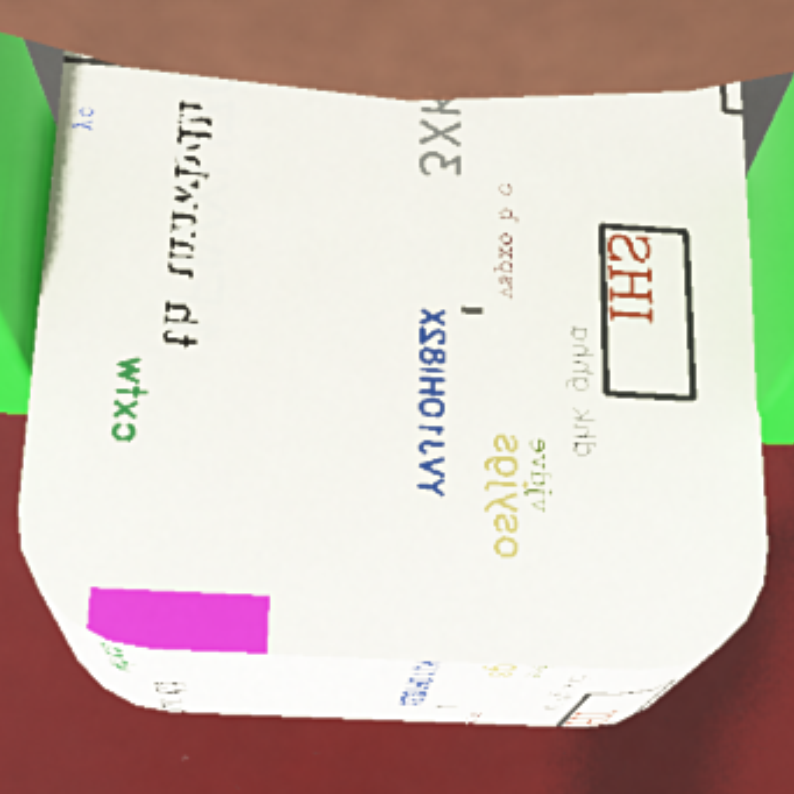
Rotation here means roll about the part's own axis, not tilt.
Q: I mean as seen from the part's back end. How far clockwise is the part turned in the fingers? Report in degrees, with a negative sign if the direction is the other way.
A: -1
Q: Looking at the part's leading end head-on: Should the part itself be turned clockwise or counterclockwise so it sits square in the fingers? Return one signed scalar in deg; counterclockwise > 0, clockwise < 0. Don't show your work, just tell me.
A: +1
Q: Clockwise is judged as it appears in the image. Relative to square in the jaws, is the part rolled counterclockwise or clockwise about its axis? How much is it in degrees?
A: Counterclockwise, 1°
